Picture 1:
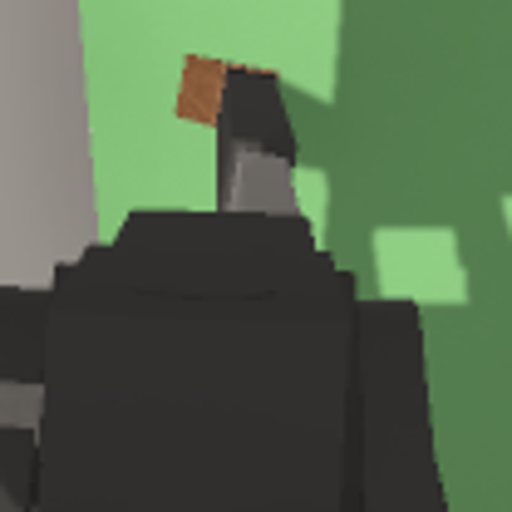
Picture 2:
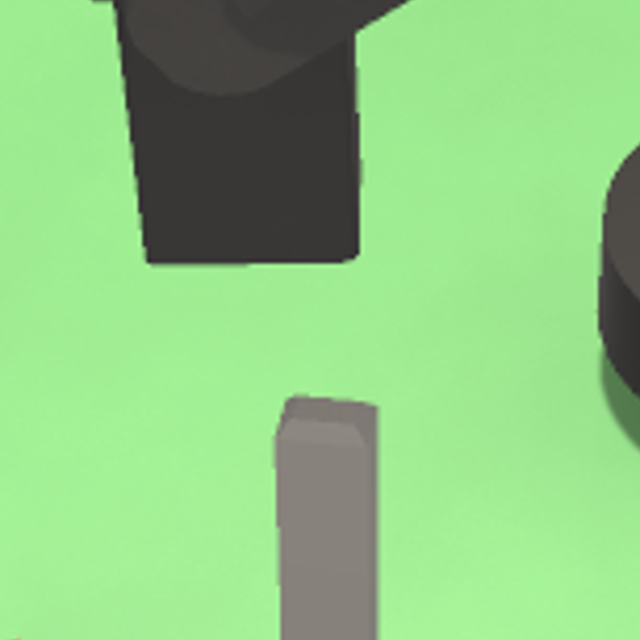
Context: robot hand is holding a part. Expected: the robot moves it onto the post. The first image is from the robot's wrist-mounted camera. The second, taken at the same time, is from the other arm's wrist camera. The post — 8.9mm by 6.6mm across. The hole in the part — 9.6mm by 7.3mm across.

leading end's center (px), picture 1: (215, 309)
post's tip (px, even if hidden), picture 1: (273, 298)
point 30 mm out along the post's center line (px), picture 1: (285, 385)
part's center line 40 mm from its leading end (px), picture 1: (195, 451)
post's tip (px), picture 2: (326, 409)
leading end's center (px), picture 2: (256, 214)
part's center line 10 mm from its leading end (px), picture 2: (247, 113)
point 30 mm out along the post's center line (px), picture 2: (321, 132)
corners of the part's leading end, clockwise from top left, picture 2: (160, 167), (361, 163), (358, 264), (143, 268)
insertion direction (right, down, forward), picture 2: [-0.03, 0.80, 0.60]
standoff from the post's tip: 25 mm
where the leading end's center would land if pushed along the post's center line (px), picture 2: (265, 447)
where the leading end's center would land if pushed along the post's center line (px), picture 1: (216, 246)
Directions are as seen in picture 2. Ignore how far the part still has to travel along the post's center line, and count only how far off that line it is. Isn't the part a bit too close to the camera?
Yes
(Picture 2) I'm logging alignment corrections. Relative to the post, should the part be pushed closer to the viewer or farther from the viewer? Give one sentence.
It should be pushed farther from the viewer.
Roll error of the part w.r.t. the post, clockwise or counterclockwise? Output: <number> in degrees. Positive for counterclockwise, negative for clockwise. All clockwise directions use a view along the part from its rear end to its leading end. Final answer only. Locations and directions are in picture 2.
8
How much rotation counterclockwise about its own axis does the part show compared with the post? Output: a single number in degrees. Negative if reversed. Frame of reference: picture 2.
8
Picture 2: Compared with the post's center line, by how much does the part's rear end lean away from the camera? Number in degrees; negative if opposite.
-1
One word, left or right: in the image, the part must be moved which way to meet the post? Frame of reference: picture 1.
right
